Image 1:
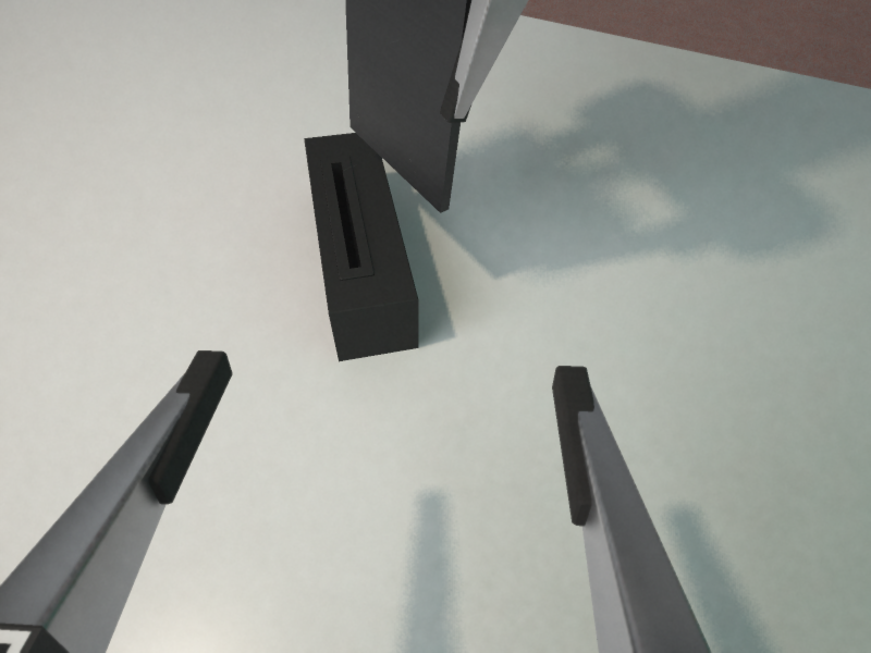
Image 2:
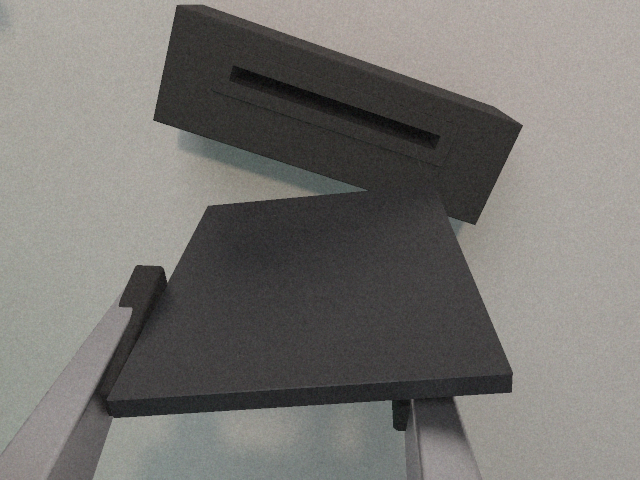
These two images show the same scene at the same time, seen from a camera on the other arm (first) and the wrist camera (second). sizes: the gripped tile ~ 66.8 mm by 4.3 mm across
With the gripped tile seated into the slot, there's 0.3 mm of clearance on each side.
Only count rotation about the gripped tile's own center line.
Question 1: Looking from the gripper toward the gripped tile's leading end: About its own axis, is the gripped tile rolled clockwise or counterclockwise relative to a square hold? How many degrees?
7.6 degrees counterclockwise

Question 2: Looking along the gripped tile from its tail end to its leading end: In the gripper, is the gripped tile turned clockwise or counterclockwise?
Counterclockwise

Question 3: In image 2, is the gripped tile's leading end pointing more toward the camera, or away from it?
Away

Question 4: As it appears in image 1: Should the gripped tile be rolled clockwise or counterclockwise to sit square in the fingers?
Clockwise
